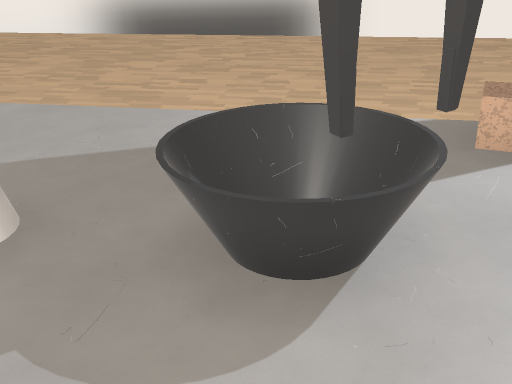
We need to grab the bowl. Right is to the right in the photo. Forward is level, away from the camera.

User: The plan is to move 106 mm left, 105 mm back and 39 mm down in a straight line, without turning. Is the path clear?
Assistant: No
